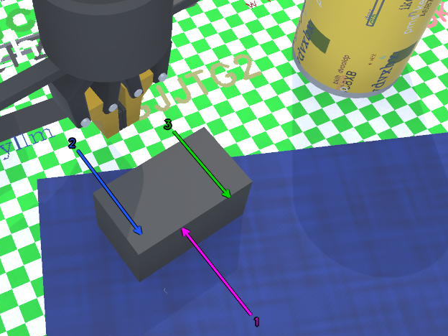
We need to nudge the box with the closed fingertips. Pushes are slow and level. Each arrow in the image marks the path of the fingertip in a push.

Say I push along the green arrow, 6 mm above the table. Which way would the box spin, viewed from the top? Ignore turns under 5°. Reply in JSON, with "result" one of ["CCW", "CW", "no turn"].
{"result": "CW"}
